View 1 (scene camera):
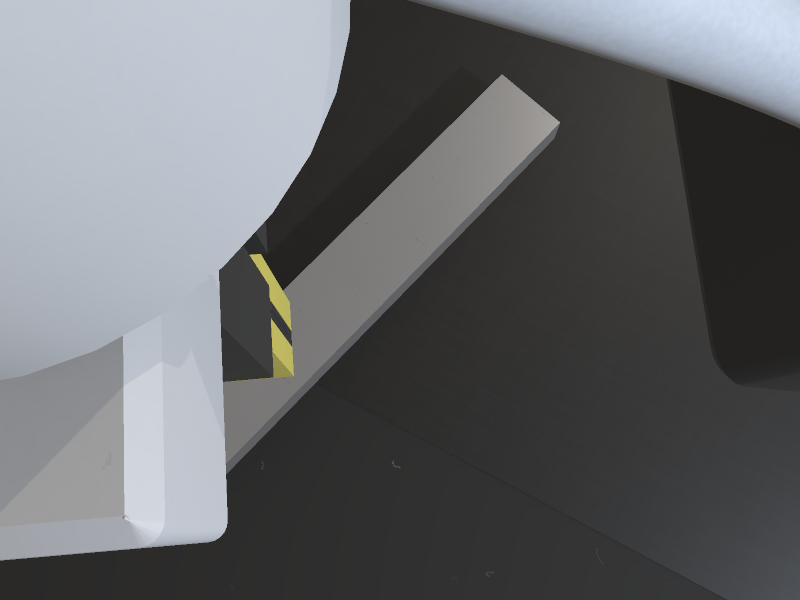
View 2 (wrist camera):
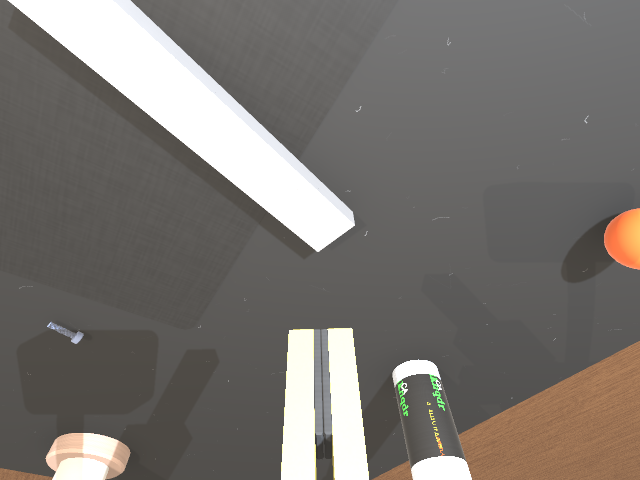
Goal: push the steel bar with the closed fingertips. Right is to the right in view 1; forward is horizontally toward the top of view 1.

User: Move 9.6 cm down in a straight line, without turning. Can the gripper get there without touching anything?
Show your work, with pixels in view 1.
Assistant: Path of the gripper's tip: [261, 341] to [304, 395]
Height above the table: 13.3 cm to 3.7 cm
Nothing is in the way.
Answer: Yes
